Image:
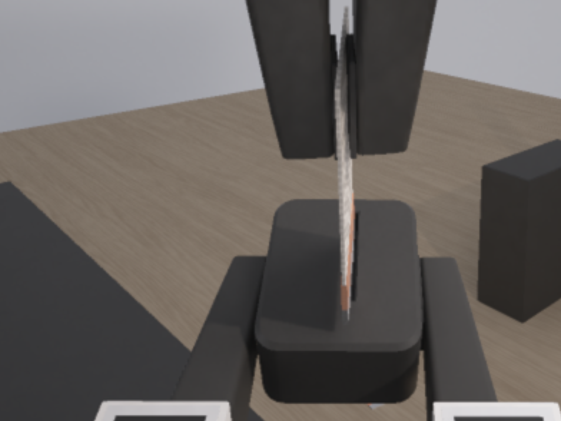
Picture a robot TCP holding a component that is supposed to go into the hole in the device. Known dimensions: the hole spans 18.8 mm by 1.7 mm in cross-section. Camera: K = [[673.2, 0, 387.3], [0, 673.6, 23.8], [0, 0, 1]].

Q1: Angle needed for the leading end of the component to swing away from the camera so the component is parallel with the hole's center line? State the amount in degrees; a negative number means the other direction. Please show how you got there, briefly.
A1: If it were straight, the component would be seen about 37° from end-on
It's seen about 36° from end-on
Its tail end leans 37 - 36 = 1° nearer to the camera, so its leading end points further from the camera
So: -1

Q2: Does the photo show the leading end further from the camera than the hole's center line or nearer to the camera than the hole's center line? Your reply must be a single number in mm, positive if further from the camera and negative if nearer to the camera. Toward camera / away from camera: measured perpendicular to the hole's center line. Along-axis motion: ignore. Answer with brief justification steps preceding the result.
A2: Leading end at [348, 275], hole at [351, 252]
Gap along the axis ≈ 2.6 mm
Pushed straight in, it lands at [348, 284]
Its miss has a component of 31.8 px nearer to the camera
Scale that way ≈ 4.89 px/mm
Offset = 31.8 / 4.89 = 6.5 mm
So: -6.5

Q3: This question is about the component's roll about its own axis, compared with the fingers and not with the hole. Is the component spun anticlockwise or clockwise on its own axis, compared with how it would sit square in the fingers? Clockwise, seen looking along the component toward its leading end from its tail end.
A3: Clockwise
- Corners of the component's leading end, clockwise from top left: [349, 231], [354, 231], [348, 325], [342, 325]
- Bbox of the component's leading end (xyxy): [342, 231, 354, 325]
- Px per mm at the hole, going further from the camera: 4.7
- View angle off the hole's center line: 39°
